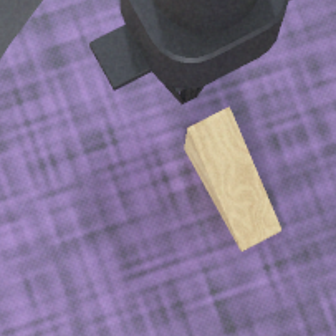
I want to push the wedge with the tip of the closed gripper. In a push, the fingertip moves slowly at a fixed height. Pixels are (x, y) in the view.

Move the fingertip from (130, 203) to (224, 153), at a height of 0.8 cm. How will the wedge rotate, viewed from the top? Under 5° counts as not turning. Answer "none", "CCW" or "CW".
CW
